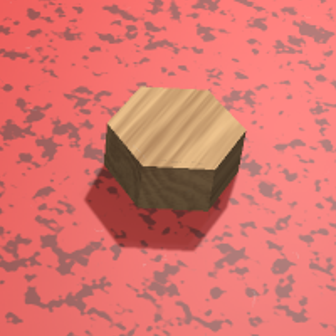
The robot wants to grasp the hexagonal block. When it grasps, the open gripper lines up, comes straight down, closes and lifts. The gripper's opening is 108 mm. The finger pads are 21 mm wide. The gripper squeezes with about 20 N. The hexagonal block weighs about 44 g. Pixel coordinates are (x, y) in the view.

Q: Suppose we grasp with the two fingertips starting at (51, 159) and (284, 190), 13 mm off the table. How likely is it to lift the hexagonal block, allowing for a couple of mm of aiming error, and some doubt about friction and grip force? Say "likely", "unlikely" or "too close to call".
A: too close to call
